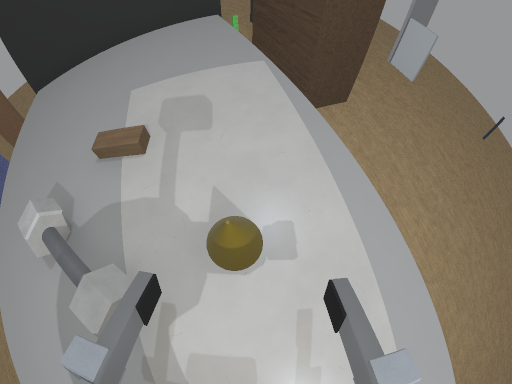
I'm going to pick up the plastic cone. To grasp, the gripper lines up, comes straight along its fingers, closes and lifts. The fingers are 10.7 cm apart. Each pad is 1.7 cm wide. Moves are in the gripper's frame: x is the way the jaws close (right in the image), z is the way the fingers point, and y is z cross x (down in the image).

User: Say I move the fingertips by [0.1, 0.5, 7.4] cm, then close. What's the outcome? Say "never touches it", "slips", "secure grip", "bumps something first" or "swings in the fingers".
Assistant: secure grip

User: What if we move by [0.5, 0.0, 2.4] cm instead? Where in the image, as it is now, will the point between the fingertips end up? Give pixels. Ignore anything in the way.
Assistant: [250, 267]

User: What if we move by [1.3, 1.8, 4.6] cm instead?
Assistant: [259, 267]

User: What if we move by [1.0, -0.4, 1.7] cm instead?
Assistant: [257, 268]
